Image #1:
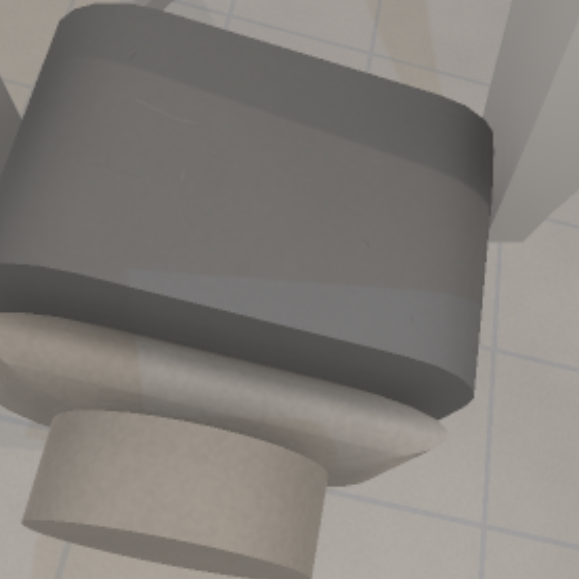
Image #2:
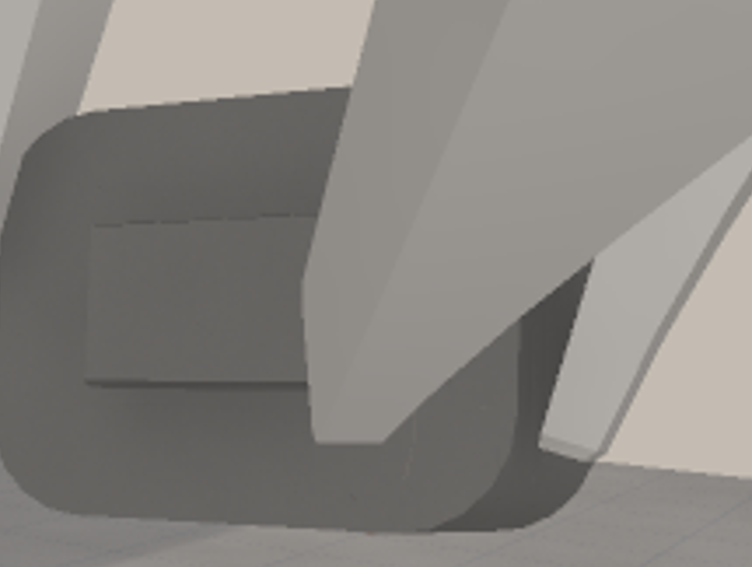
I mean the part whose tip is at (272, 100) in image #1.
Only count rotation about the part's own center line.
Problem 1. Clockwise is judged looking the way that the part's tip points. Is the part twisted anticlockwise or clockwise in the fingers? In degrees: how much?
16.0° clockwise
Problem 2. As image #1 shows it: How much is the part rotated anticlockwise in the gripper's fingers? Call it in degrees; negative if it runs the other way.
-16.0
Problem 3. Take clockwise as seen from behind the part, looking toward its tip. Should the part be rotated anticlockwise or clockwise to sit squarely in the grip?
Anticlockwise
